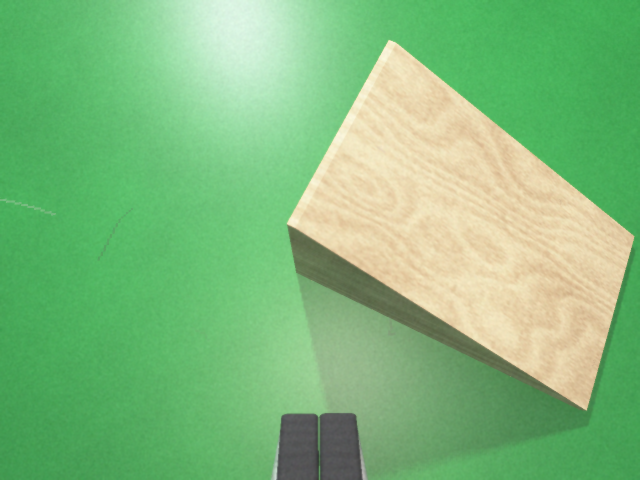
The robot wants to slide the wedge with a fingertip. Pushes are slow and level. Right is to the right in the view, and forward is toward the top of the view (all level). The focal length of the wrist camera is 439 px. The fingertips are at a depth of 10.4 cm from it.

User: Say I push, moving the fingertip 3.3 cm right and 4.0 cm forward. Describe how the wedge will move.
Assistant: It slides, and turns counterclockwise by about 20° (seen from above).

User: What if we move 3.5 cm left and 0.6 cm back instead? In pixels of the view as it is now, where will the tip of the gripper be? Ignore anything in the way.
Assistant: (166, 465)
